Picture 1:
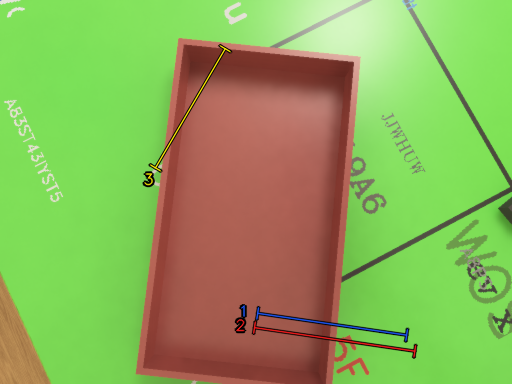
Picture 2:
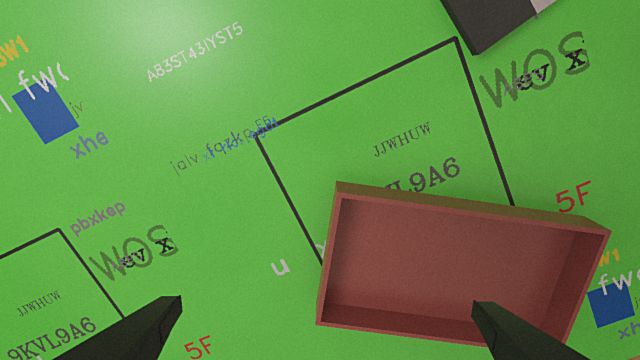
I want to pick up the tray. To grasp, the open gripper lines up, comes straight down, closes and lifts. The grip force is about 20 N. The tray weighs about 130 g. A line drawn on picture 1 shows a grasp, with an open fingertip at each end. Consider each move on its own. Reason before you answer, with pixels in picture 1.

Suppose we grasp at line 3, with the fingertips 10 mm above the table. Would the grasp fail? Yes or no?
Open fingertips: [155, 167] and [225, 48]
Way in: clear.
The fingers overlap it by 20 mm from their tips.
They meet a corner or a slope.
That's too steep for friction to hold.
Answer: Yes

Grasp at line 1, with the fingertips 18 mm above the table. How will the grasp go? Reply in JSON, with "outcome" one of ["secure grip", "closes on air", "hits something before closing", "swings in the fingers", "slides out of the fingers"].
Open fingertips: [257, 313] and [406, 335]
Way in: clear.
The fingers overlap it by 12 mm from their tips.
Width at the pads: 3 mm
Once gripped, the pads press on it head-on.
Weight: about 130 g
Center of mass: [252, 211], 89 mm horizontally from the middle of where it's gripped
The pads can hold that.
Answer: {"outcome": "secure grip"}
